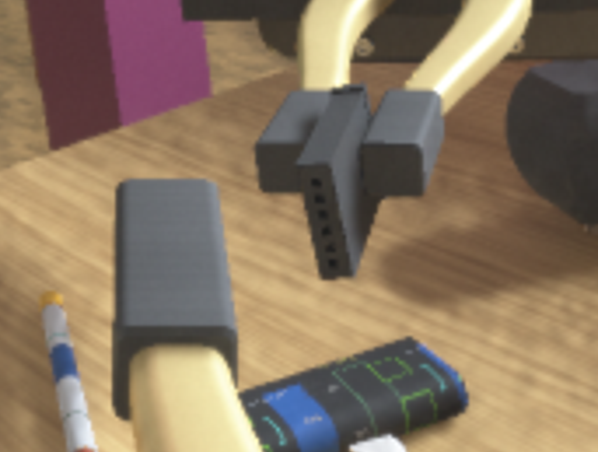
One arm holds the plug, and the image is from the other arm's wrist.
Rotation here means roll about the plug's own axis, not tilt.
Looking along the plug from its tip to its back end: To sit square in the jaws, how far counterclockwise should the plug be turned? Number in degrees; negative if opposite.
-5
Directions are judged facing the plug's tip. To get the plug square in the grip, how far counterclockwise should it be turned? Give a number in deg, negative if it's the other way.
-5
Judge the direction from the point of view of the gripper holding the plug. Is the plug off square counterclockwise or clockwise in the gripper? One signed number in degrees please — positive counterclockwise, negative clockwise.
-5
